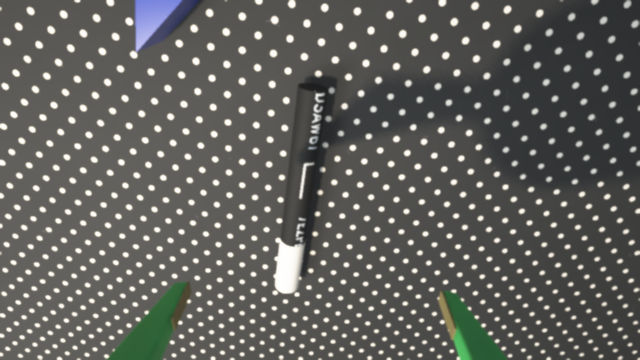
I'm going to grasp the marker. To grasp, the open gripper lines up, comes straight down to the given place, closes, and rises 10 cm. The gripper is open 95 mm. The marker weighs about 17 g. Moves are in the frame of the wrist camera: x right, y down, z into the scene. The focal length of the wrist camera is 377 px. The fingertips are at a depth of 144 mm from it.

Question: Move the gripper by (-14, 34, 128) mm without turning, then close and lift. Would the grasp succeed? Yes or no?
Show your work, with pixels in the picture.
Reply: Open fingertips: (232, 283) and (364, 288)
Their height above the table: 2 mm
Way in: clear.
Between the pads: nothing. They close 3 mm to the side of it.
Answer: No
